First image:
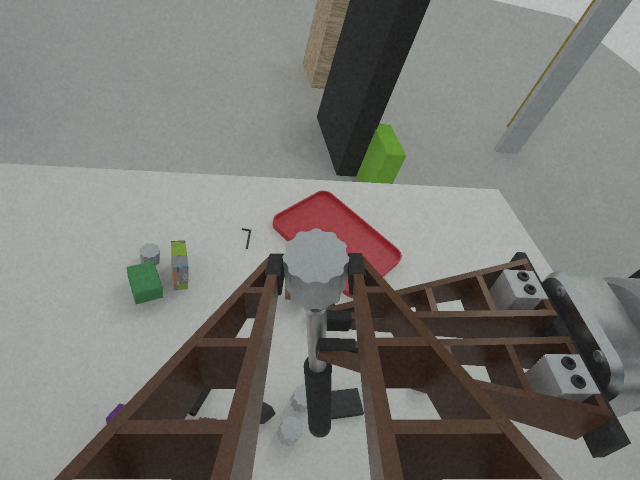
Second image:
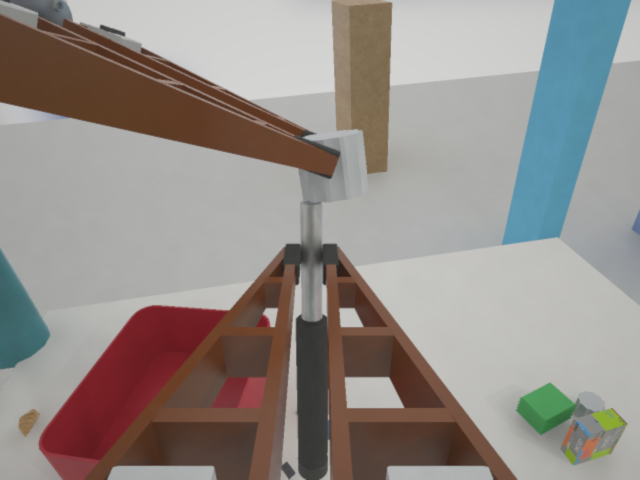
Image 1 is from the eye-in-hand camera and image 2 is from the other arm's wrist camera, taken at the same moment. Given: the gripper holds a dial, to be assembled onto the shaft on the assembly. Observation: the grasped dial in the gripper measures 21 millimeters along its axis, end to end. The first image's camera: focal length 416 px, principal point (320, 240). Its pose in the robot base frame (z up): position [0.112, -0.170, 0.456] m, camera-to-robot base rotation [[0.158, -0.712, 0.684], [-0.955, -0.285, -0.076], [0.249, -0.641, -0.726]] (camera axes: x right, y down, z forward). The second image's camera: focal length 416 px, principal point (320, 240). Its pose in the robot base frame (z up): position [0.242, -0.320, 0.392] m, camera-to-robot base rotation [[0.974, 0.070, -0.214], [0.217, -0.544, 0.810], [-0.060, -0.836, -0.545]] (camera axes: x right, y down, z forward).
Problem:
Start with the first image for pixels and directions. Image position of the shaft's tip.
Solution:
(315, 305)

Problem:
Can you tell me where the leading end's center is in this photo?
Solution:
(315, 283)

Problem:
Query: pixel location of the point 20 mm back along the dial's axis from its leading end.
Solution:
(316, 256)

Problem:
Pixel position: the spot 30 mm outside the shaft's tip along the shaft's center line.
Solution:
(313, 254)

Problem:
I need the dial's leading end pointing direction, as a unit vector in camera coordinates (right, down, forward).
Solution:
[-0.02, 0.59, 0.81]

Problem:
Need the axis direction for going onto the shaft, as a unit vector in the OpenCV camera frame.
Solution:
[0.01, 0.69, 0.72]

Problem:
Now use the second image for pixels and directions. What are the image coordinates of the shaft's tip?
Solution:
(311, 199)

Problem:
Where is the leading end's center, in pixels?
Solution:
(335, 193)

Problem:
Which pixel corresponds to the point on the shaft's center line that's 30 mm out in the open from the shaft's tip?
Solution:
(310, 114)

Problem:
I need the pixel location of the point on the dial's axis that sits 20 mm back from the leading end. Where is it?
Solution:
(328, 137)

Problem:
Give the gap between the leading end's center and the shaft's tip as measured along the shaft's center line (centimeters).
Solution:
0.24 cm

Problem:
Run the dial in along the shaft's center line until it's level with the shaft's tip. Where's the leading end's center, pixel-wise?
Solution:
(335, 200)

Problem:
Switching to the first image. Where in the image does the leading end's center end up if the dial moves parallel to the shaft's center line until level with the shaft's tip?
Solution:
(315, 287)

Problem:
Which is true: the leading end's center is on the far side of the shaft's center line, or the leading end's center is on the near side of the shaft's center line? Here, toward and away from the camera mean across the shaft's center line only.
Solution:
far side

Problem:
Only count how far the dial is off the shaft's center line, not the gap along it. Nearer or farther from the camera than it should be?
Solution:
farther

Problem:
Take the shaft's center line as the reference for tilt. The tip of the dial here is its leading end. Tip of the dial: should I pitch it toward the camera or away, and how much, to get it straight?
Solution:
Toward, 8°

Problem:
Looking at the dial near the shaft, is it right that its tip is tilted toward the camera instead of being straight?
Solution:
No

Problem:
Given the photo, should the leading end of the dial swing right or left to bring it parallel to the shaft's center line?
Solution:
right

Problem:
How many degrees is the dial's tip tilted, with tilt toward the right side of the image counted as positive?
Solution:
-2°

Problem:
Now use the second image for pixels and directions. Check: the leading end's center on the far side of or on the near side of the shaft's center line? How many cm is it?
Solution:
near side, 0.04 cm
